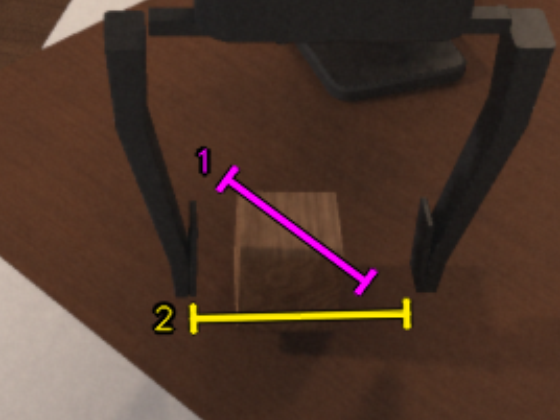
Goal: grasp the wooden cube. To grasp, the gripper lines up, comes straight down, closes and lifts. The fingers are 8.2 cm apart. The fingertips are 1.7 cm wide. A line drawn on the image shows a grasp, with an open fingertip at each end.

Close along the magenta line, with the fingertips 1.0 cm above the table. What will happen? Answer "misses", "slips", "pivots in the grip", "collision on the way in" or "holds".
slips
